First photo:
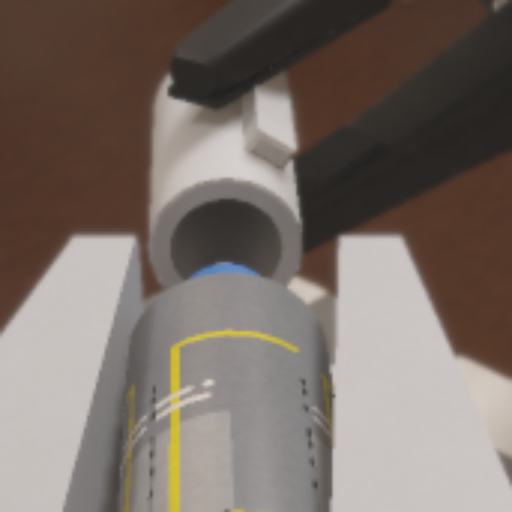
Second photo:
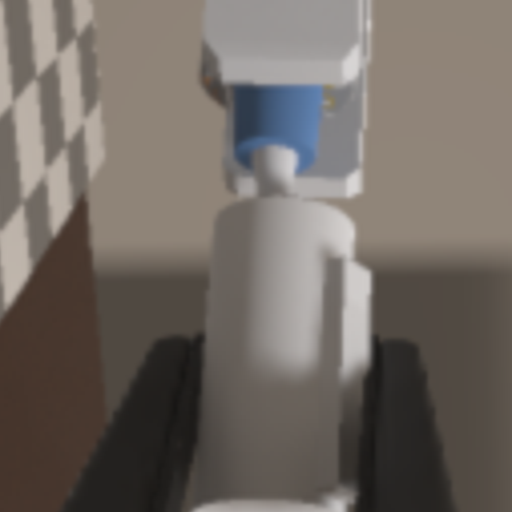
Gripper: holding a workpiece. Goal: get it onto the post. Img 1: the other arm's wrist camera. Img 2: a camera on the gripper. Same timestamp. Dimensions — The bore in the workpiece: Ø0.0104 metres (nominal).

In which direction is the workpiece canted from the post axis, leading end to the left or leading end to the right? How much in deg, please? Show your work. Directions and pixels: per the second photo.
Leading end at (284, 224)
20 mm back along its center line: (274, 411)
If it were straight, that would be at (274, 411)
The difference has a component of 0.0 px to the left
At about 10.34 px/mm, that's 0.0 / 10.34 = 0.0 mm
Its rear end leans asin(0.0 / 20) = 0° that way
Answer: 0°
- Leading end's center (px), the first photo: (226, 249)
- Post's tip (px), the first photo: (224, 275)
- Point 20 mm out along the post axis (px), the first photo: (220, 179)
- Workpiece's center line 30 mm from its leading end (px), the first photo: (220, 116)
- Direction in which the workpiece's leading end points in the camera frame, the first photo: [0.10, 0.47, -0.88]
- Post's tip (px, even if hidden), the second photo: (271, 204)
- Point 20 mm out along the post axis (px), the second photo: (260, 387)
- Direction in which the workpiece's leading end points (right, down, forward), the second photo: [0.01, -0.91, 0.41]
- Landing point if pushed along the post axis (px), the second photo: (285, 203)
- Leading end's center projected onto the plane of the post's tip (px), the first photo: (226, 261)
